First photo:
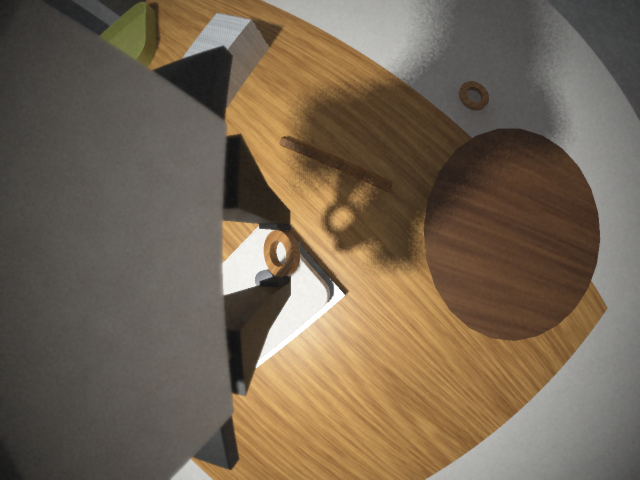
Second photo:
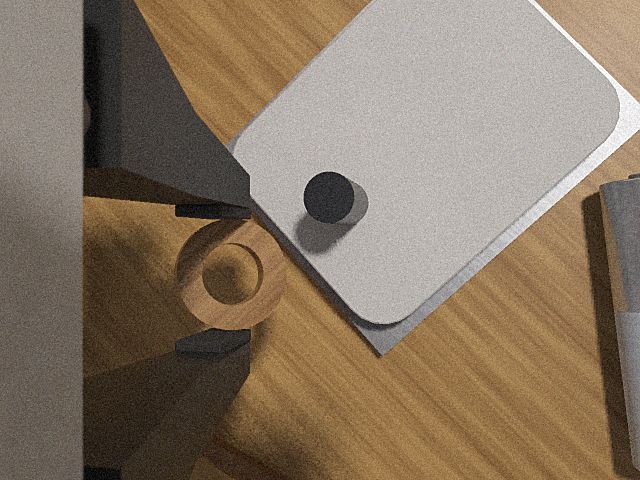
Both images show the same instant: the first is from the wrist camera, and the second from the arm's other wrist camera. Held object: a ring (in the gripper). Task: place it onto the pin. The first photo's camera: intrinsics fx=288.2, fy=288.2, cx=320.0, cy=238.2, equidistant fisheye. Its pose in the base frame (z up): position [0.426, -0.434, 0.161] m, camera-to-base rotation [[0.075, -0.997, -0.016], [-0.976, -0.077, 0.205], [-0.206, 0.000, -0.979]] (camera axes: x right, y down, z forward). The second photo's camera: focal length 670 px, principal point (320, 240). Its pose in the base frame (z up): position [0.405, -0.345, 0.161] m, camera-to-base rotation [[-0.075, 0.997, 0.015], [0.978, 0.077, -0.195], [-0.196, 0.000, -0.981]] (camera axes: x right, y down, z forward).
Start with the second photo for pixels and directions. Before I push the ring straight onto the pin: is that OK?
Not yet. Tilt the ring's rear end 31° left and 4° down in the image, pivoting on its leading end. Move the ring 17.8 mm right and 16.6 mm up in the image. Then push it straight on.

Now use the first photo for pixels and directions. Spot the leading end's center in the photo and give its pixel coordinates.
(284, 252)

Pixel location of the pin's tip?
(264, 280)

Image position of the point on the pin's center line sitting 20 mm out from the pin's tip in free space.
(248, 286)

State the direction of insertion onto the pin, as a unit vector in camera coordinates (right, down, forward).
[0.21, 0.00, 0.98]

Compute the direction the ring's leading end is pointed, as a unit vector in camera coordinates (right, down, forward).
[0.67, -0.07, 0.73]

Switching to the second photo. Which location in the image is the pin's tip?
(328, 197)

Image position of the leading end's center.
(228, 274)

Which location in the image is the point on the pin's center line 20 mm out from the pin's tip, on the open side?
(309, 190)

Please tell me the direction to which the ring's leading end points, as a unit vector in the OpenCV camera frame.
[-0.33, 0.07, 0.94]

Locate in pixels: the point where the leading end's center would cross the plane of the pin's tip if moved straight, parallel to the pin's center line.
(252, 271)

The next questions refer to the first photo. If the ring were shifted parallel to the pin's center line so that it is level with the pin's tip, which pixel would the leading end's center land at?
(294, 251)
